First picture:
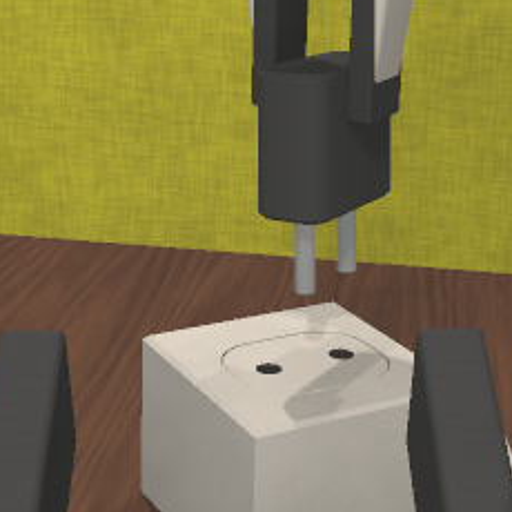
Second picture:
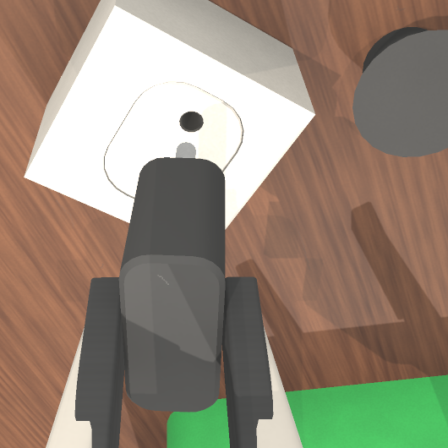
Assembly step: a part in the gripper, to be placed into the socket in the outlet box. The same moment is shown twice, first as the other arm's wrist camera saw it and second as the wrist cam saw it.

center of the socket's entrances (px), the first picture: (305, 361)
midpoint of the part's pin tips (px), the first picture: (326, 282)
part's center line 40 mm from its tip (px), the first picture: (326, 105)
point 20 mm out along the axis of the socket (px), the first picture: (309, 278)
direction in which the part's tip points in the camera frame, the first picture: [0.01, 0.97, 0.22]
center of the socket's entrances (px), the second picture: (172, 150)
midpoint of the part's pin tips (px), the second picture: (185, 185)
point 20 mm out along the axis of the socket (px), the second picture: (172, 196)
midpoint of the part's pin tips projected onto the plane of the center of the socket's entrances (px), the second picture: (184, 142)
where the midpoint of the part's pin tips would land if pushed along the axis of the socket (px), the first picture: (322, 361)
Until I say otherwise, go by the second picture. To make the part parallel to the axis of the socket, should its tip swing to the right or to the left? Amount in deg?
left, 3.7°
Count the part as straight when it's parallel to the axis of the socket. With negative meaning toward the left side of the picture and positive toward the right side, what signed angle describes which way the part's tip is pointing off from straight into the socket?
+3.7°
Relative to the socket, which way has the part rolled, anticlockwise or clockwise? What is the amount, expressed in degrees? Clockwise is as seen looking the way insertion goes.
anticlockwise, 29.7°
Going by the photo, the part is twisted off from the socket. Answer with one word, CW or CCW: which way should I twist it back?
CW
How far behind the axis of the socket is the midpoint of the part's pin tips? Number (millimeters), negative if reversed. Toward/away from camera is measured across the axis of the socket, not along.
-2.3
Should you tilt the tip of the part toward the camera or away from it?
toward
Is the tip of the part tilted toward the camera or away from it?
away
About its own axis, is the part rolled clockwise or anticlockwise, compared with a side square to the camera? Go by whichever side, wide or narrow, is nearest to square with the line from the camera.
anticlockwise
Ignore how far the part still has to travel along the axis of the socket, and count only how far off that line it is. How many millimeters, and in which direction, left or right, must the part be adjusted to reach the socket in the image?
3.1 mm, left
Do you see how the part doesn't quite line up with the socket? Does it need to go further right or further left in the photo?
It needs to go further left.
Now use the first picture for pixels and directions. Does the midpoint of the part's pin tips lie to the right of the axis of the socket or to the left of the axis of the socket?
right
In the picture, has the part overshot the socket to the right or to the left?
It has overshot to the right.
